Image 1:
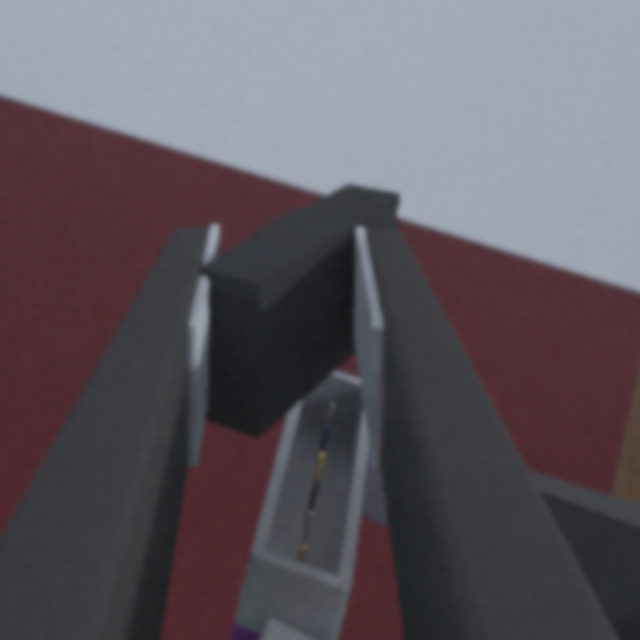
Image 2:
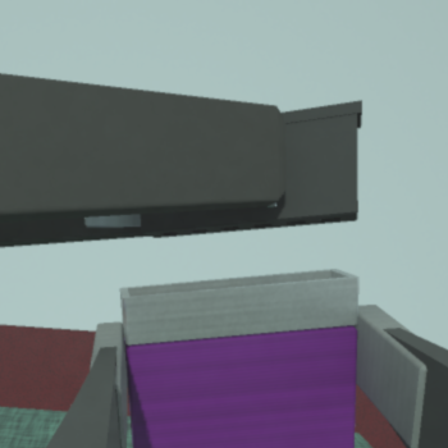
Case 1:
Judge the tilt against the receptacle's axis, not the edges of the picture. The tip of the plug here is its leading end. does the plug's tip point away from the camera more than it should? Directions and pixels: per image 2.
no

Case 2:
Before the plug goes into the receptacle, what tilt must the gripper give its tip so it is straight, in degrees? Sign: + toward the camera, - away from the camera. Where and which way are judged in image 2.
-14°

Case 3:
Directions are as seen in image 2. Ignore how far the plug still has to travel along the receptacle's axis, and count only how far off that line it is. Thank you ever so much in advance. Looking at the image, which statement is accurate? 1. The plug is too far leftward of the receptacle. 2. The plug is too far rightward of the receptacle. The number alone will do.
2

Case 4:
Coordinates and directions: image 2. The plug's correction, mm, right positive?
-2.4 mm

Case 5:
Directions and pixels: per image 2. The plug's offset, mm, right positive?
2.4 mm

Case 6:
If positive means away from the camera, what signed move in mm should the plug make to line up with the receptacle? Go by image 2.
-5.5 mm
